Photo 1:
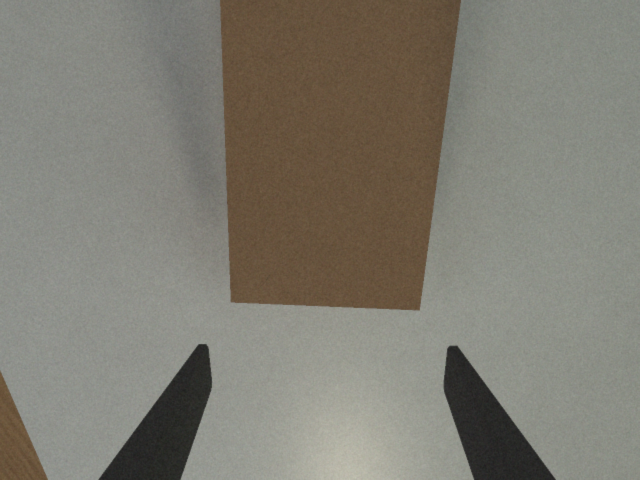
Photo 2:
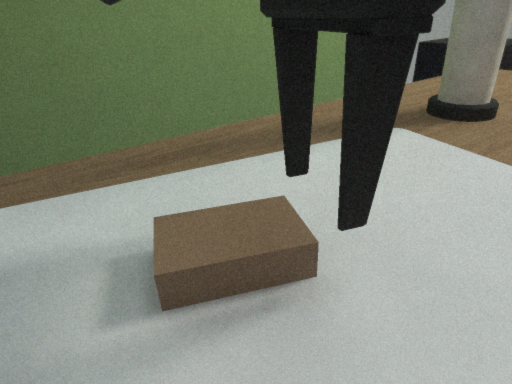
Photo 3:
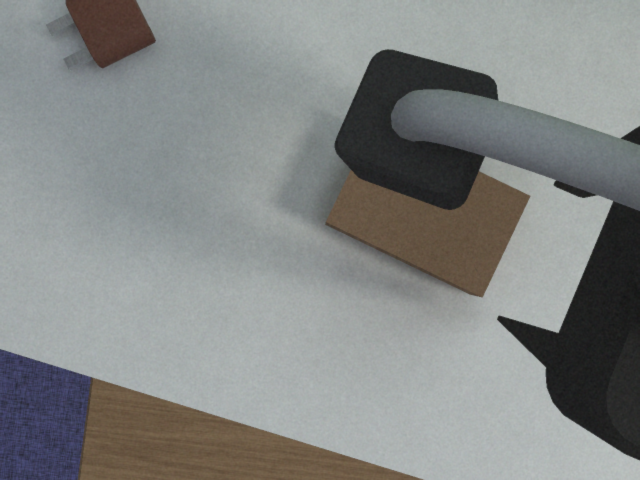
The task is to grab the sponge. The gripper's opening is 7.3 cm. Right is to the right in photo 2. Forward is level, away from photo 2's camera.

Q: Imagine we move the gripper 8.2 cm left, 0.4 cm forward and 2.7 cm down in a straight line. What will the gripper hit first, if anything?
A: The sponge
